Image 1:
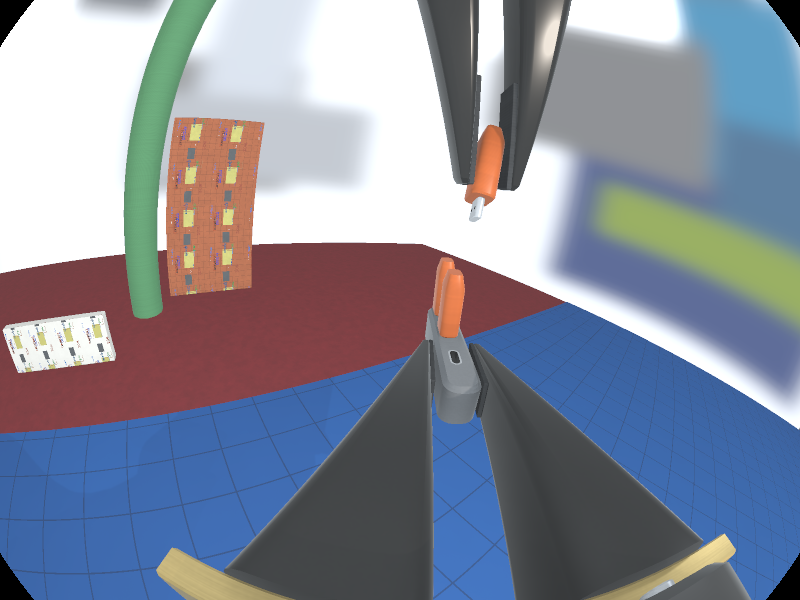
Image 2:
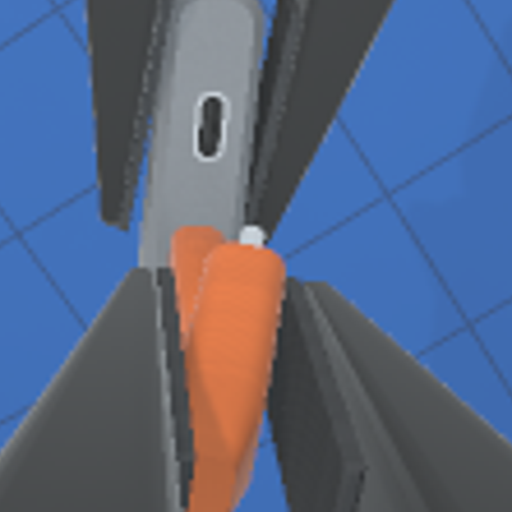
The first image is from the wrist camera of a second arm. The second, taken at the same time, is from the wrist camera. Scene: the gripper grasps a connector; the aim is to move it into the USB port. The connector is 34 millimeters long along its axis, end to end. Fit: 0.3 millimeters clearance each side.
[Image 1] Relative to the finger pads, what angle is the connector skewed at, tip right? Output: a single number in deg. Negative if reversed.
-10
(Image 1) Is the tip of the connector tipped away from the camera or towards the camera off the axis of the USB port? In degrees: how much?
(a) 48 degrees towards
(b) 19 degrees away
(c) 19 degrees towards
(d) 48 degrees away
c
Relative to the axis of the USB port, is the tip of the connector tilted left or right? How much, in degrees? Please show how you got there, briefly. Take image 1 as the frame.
Tip at [474, 219]
30 mm back along its center line: [490, 141]
If it were straight, that would be at [482, 130]
The difference has a component of 8.5 px right
At about 2.97 px/mm, that's 8.5 / 2.97 = 2.9 mm
Its back end leans asin(2.9 / 30) = 6° that way, so its tip points left
Final answer: left, 6 degrees
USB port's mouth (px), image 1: [454, 357]
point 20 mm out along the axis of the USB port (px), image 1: [463, 309]
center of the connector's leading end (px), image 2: [249, 256]
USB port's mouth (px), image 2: [210, 126]
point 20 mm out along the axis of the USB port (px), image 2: [222, 168]
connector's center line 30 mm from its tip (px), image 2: [208, 457]
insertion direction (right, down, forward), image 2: [0.09, -0.23, 0.97]
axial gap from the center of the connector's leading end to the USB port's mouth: 51.6 mm
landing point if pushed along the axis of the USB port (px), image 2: [212, 126]
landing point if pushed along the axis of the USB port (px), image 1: [454, 357]
